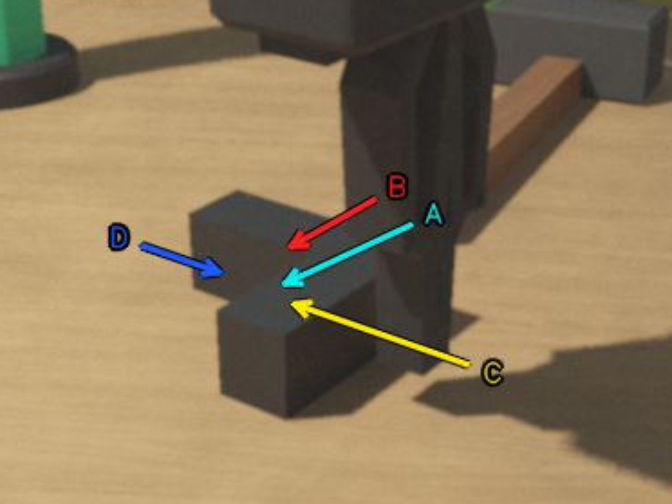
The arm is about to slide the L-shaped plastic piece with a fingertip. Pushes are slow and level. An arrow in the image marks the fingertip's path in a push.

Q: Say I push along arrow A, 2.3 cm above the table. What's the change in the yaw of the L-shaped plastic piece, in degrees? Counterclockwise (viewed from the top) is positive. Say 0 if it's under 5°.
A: 0
